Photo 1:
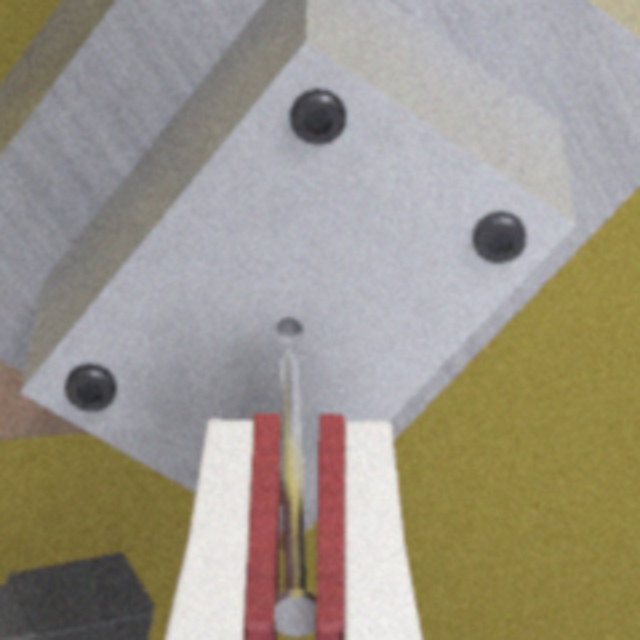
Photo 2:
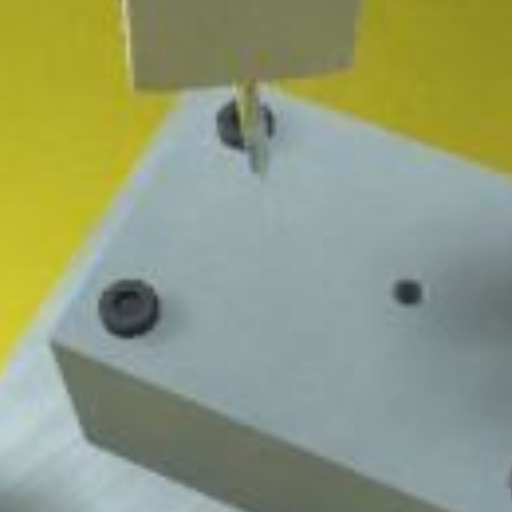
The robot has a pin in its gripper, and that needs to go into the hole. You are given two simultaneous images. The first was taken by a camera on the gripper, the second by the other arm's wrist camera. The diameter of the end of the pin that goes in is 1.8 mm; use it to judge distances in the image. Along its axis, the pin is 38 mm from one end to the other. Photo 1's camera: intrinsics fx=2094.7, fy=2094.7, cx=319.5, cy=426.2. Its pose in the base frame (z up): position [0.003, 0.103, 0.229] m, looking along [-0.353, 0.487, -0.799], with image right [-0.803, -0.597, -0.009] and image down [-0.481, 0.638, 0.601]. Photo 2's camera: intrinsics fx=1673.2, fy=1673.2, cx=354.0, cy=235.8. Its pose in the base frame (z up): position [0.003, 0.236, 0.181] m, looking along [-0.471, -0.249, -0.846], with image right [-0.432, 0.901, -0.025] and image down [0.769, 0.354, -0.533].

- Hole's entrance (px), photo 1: (288, 329)
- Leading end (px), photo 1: (288, 350)
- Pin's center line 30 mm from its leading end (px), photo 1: (294, 555)
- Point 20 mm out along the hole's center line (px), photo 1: (284, 446)
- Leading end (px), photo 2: (262, 180)
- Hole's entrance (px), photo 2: (409, 291)
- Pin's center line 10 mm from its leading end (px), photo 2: (249, 102)
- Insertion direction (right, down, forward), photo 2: [0.03, 0.53, 0.85]
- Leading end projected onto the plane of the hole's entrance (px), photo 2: (279, 310)
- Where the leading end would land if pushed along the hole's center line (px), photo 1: (292, 231)

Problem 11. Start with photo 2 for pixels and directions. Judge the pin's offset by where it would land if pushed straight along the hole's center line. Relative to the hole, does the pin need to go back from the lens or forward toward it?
Back from the lens, 1.1 mm.

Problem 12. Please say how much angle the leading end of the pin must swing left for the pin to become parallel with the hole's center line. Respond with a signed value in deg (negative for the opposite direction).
2

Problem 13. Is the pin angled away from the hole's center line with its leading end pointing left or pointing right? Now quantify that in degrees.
Right, 2 degrees

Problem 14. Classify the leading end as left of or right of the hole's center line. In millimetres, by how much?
Left, 11.9 mm

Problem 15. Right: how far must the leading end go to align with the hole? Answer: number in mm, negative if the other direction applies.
11.9

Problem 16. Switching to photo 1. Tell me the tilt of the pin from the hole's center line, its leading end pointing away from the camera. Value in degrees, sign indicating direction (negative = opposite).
1

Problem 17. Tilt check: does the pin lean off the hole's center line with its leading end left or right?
Left

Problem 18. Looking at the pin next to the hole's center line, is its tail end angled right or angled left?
Right
